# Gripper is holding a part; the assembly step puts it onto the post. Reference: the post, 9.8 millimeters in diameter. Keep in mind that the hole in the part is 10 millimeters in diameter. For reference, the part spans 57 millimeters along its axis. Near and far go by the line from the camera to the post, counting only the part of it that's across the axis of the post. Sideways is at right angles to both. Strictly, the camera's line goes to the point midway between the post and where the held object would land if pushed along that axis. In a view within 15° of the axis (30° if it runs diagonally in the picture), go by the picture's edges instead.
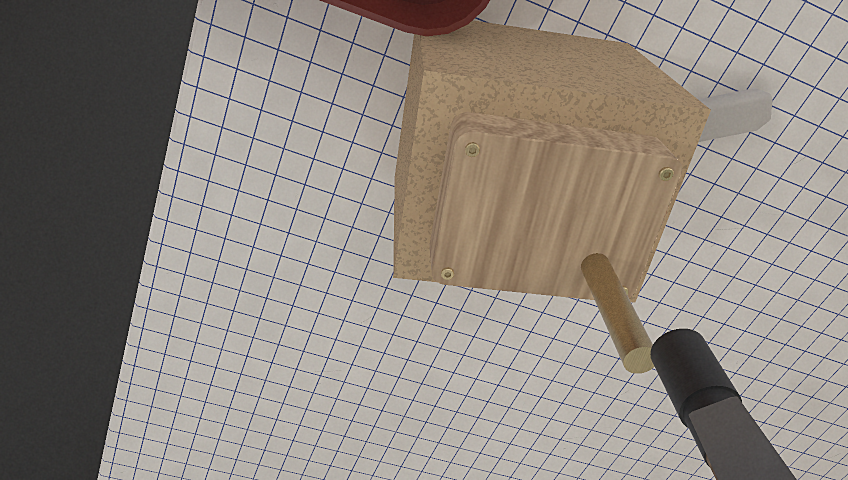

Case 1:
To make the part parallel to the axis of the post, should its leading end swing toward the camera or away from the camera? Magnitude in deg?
toward, 3 degrees
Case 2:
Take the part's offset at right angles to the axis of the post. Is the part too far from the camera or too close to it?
Too close to the camera, by 3.9 mm.
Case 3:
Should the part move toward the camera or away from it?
away
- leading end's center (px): [677, 349]
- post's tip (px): [640, 360]
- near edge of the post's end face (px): [634, 349]
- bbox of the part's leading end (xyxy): [650, 327, 705, 371]
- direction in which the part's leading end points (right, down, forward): [0.00, -0.48, 0.88]
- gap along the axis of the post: 5.4 mm
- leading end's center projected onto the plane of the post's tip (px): [670, 336]
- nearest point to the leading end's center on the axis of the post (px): [647, 374]
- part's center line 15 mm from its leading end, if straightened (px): [700, 390]
